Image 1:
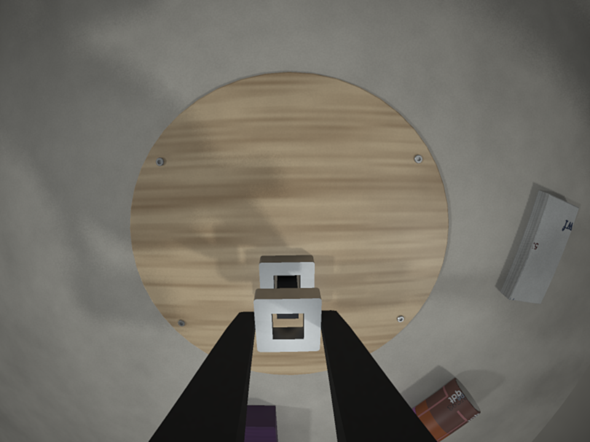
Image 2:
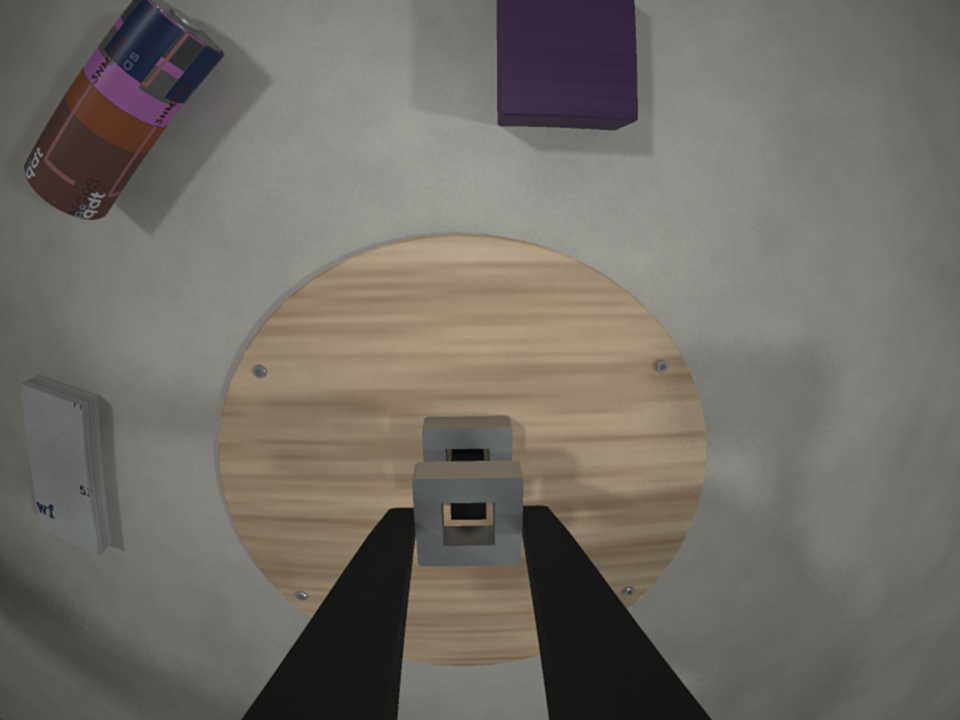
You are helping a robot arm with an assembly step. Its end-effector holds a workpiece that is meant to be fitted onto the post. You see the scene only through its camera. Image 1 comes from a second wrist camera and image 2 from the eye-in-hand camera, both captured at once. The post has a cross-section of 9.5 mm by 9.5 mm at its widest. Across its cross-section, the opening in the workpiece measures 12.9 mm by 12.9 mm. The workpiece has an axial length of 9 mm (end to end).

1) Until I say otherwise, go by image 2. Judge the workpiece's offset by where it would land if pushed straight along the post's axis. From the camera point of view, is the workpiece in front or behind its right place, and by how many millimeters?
In front, 1.3 mm
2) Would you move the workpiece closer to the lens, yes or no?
No
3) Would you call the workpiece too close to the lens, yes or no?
Yes
